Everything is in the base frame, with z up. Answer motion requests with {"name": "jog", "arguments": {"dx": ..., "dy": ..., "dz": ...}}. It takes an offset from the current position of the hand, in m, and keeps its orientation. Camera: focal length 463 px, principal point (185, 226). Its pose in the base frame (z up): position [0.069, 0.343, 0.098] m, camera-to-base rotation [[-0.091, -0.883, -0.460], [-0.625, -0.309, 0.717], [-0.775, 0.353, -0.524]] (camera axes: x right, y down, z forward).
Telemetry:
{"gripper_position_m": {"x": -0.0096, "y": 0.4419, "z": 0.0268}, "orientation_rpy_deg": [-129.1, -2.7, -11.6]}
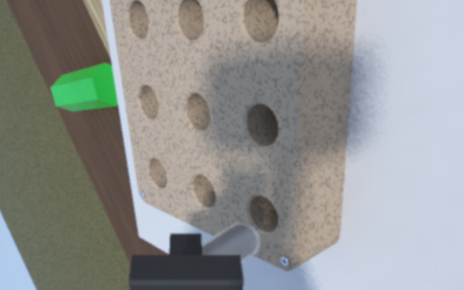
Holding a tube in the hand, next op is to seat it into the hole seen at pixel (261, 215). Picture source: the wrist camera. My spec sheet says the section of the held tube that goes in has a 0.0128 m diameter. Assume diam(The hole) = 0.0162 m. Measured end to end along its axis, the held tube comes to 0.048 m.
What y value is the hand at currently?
0.4419 m

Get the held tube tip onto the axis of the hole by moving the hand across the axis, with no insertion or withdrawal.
{"name": "jog", "arguments": {"dx": -0.0069, "dy": 0.0173, "dz": 0.0000}}

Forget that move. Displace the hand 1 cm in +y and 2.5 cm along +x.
{"name": "jog", "arguments": {"dx": 0.0250, "dy": 0.0100, "dz": 0.0000}}
